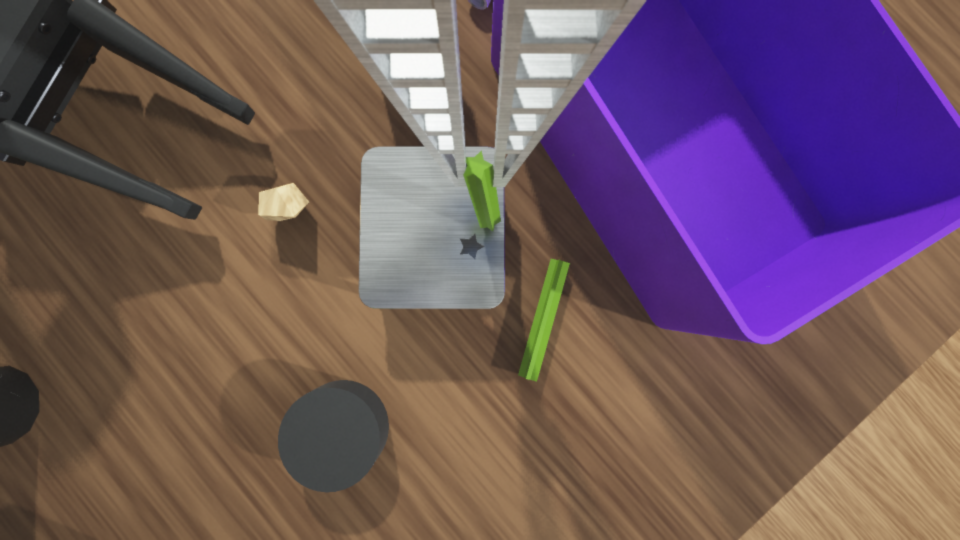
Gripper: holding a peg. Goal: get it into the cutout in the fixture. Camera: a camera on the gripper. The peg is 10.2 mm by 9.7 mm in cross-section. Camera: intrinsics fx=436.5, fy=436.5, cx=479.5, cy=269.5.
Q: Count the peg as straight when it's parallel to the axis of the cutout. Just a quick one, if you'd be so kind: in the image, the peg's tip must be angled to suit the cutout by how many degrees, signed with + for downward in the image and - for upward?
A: -6.3°
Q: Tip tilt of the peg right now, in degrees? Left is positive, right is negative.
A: -5.1°
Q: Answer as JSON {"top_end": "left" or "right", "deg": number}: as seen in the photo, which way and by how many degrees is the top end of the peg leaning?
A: {"top_end": "left", "deg": 5.1}
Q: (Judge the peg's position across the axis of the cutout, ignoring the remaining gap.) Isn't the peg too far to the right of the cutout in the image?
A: Yes
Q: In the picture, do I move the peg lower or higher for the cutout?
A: Move it lower in the picture.
